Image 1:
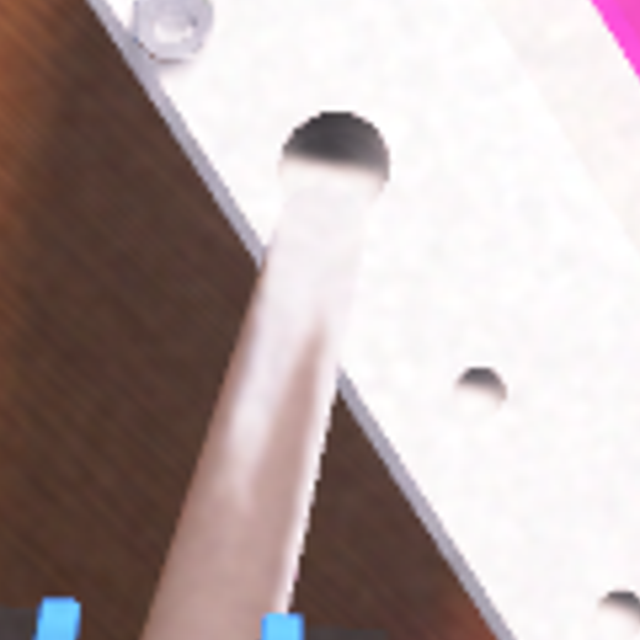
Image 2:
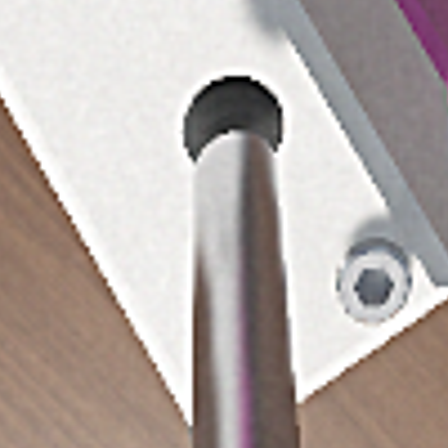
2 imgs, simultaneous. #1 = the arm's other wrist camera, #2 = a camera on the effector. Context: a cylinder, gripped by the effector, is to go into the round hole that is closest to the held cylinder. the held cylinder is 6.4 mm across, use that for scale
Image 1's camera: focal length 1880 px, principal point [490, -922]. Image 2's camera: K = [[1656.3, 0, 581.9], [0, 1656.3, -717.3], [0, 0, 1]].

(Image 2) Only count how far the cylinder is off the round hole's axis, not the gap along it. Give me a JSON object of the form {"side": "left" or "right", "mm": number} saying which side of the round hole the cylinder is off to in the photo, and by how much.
{"side": "right", "mm": 1}
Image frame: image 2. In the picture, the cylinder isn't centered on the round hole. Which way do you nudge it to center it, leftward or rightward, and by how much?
Leftward, 1 mm
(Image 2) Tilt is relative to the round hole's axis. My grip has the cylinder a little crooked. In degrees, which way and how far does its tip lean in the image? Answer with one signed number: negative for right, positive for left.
9°
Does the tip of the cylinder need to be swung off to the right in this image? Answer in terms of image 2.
Yes.
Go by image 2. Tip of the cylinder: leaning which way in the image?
Left
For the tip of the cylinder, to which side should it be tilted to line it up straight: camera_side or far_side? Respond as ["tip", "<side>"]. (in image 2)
["tip", "far_side"]
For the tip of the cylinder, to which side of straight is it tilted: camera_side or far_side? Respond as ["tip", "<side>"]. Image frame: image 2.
["tip", "camera_side"]
